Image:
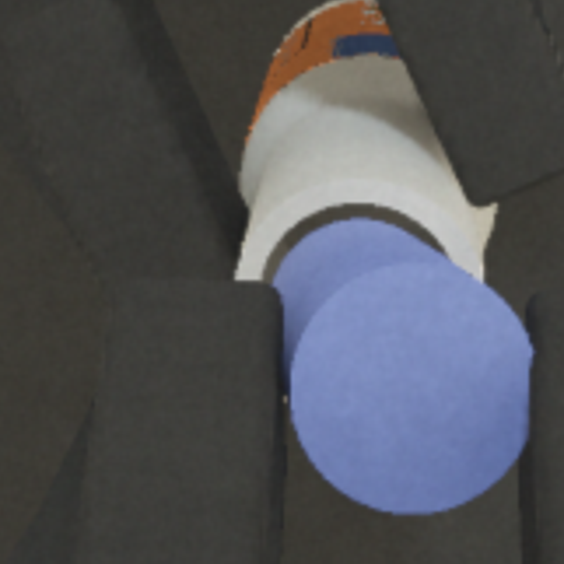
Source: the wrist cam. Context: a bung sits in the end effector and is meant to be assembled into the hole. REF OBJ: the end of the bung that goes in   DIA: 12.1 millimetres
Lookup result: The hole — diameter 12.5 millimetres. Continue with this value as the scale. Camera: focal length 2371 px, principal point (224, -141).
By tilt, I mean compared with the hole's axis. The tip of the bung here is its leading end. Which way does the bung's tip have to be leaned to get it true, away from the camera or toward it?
Toward
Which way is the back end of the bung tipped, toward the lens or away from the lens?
Toward the lens
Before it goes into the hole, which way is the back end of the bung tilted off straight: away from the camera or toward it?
The back end is tilted 7° toward the camera.
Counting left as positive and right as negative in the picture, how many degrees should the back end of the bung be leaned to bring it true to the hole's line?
8°
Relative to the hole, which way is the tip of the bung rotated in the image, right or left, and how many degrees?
Left, 8 degrees
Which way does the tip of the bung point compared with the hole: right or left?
Left
